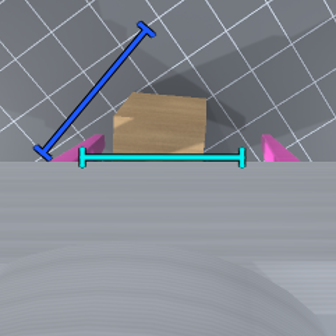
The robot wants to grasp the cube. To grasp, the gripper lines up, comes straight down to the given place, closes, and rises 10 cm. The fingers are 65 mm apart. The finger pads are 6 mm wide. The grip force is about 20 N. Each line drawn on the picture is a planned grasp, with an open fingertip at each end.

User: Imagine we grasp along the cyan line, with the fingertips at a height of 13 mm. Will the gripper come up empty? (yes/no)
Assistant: no
